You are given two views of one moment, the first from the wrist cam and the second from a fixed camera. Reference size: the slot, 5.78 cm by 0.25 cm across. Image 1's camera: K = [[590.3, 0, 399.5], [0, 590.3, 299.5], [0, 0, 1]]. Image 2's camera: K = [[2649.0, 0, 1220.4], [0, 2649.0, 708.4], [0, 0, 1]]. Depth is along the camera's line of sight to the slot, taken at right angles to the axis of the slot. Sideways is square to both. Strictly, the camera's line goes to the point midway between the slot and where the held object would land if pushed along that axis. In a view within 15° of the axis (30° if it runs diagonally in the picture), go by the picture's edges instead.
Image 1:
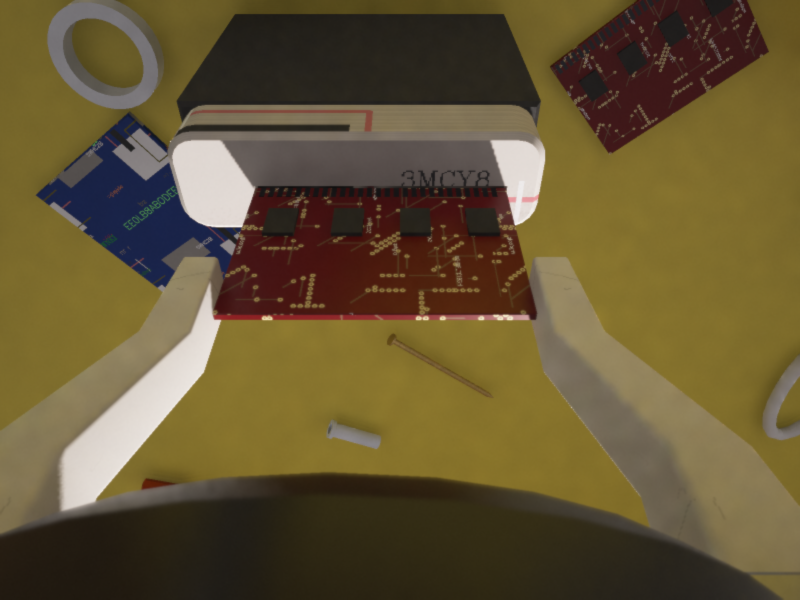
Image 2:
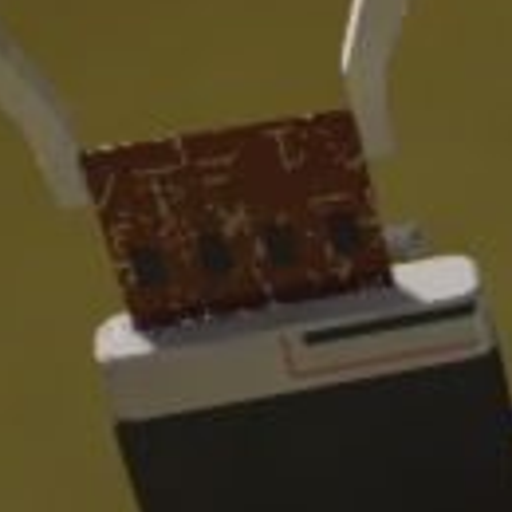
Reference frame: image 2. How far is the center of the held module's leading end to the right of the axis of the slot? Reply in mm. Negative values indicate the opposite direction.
-0.1
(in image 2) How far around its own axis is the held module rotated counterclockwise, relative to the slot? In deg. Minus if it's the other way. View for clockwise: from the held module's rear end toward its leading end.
0
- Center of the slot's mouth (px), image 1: (380, 190)
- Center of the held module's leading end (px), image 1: (380, 190)
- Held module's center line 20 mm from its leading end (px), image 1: (378, 242)
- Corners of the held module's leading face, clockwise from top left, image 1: (259, 187), (501, 187), (501, 193), (260, 193)
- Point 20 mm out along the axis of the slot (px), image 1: (378, 242)
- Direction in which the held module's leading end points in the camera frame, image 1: [0.00, -0.67, 0.74]
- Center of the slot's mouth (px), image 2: (266, 306)
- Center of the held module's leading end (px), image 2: (266, 306)
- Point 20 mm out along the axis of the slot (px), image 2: (243, 224)
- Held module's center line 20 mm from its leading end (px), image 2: (243, 224)
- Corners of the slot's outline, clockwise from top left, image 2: (132, 327), (397, 280), (398, 285), (132, 332)
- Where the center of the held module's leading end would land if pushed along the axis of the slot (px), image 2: (266, 306)
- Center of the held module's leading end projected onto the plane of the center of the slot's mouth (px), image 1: (380, 190)
